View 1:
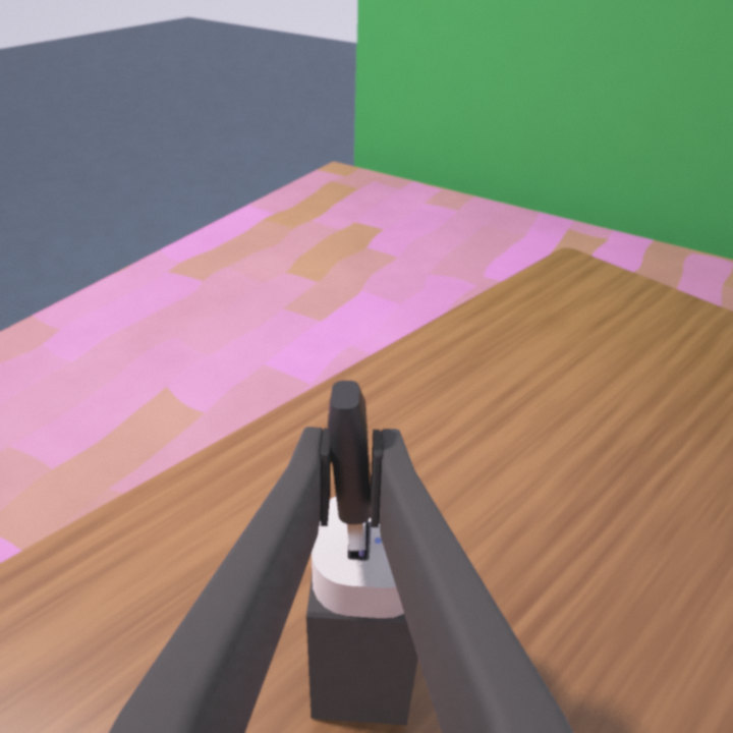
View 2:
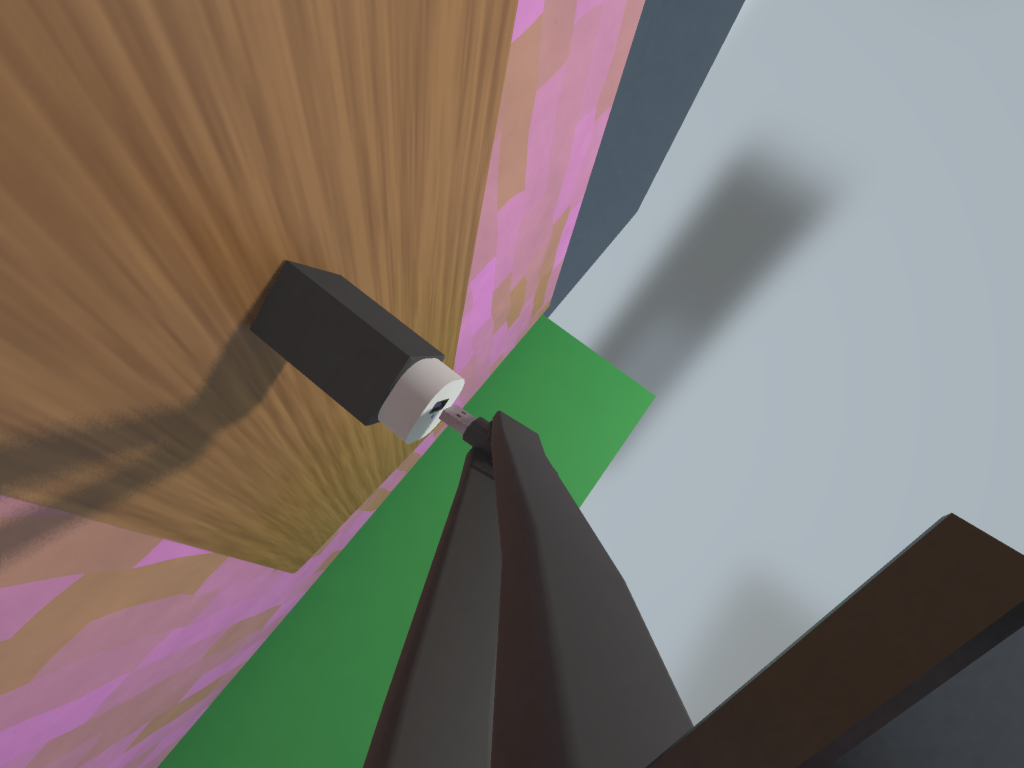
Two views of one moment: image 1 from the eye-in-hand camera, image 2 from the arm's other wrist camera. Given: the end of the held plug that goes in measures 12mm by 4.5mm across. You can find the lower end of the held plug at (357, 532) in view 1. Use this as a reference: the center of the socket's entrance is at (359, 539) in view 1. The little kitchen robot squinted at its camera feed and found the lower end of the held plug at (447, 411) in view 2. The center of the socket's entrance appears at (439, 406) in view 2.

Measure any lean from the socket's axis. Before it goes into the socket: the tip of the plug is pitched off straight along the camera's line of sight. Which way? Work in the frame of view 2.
Away from the lens
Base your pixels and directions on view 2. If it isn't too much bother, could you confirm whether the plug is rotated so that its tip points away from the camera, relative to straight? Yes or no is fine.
Yes
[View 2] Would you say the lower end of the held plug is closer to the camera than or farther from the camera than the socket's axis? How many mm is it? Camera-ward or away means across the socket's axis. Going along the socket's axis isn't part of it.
0.8 mm closer
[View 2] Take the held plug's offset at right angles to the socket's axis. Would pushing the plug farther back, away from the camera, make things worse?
No
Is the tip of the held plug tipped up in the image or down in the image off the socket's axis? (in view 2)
down
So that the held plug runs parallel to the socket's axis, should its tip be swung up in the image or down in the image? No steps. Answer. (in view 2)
up
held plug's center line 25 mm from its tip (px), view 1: (352, 470)
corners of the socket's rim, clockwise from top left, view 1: (352, 521), (369, 522), (366, 559), (349, 557)
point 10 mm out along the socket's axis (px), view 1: (360, 517)
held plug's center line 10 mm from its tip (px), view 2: (467, 424)
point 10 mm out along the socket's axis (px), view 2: (458, 421)
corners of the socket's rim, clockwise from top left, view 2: (436, 403), (448, 399), (442, 408), (429, 413)
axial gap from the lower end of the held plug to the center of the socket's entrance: 4.0 mm
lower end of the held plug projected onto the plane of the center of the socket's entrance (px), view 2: (439, 405)
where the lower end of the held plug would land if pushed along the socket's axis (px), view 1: (357, 541)
